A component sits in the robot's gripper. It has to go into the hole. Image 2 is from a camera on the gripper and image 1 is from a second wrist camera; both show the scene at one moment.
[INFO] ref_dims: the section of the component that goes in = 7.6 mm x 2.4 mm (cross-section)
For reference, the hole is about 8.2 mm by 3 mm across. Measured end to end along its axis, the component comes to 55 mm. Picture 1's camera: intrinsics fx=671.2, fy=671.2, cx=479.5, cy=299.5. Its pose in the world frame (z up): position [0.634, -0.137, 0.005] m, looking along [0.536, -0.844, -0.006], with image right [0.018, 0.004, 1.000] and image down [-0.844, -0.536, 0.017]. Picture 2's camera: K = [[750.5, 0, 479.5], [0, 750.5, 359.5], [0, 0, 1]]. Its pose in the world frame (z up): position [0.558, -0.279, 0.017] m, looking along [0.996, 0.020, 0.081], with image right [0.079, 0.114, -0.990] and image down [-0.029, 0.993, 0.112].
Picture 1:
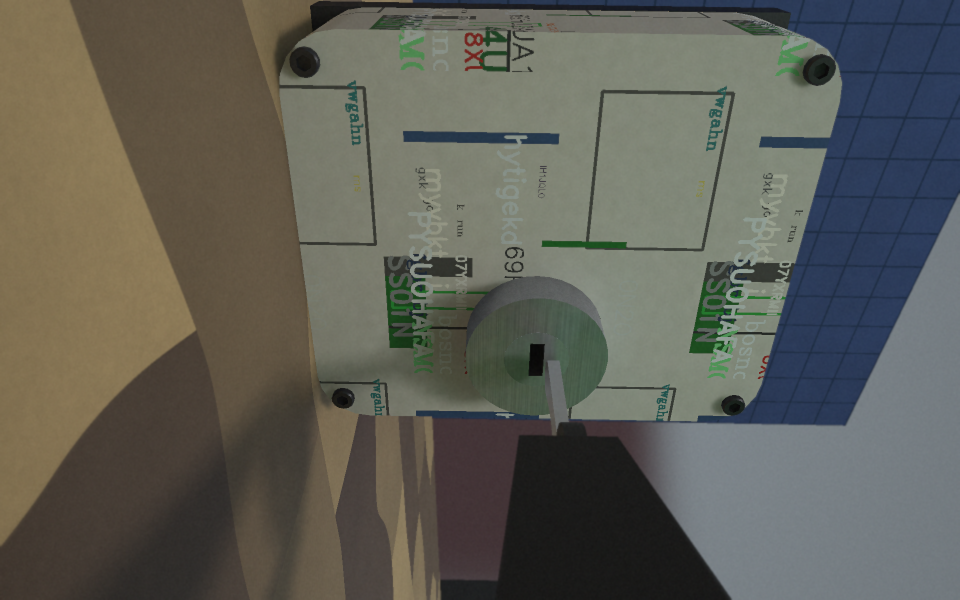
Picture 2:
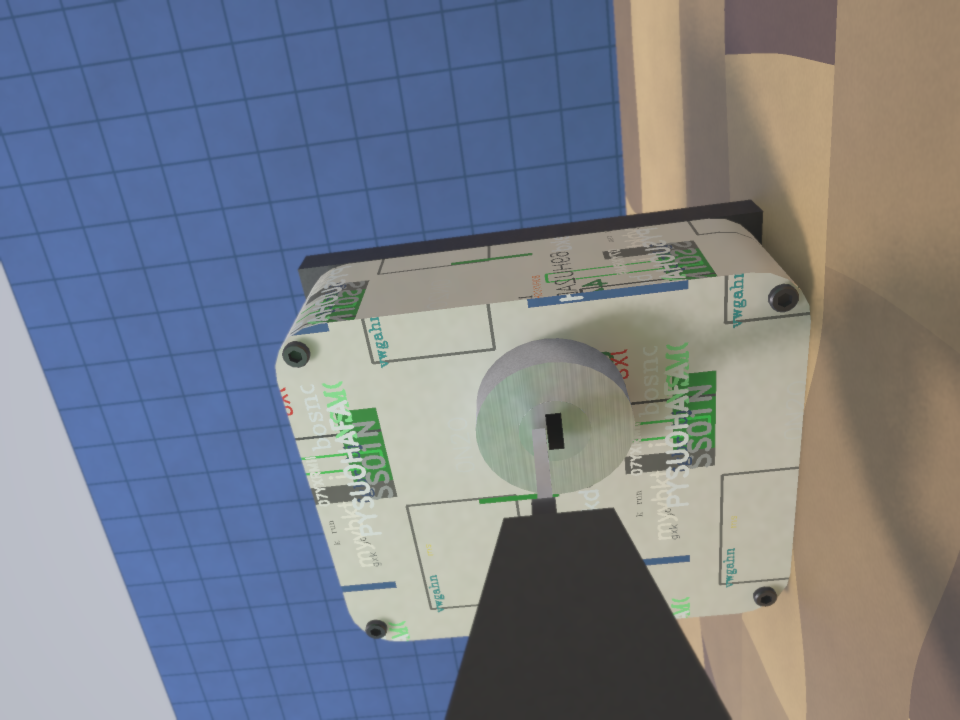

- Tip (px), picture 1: (551, 367)
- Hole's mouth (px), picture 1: (536, 360)
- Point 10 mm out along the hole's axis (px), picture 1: (539, 389)
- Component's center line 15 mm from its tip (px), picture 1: (557, 413)
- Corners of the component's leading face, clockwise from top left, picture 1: (545, 362), (557, 362), (556, 371), (544, 371)
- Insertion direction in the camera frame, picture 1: [0.01, -0.50, 0.86]
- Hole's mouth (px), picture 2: (555, 431)
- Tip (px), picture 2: (539, 436)
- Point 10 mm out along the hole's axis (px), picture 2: (558, 463)
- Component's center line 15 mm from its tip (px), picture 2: (544, 488)
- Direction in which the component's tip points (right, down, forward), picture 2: [0.01, -0.49, 0.87]
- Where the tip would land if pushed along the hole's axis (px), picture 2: (539, 430)
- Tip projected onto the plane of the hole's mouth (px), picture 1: (550, 362)

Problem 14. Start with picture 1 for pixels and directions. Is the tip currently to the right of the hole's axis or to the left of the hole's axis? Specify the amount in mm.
3 mm right

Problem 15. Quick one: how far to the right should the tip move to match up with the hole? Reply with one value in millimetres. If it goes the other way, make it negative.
-3

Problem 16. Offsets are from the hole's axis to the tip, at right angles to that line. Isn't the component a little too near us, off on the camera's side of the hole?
No

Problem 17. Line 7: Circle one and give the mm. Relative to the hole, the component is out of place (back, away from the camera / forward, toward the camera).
Back, away from the camera, 1 mm

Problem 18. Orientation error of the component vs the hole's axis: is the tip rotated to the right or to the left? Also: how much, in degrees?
0°

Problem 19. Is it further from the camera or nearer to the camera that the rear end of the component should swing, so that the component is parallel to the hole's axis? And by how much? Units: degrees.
1° further

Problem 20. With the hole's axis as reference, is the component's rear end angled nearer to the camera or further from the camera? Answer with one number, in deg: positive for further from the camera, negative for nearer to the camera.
-1
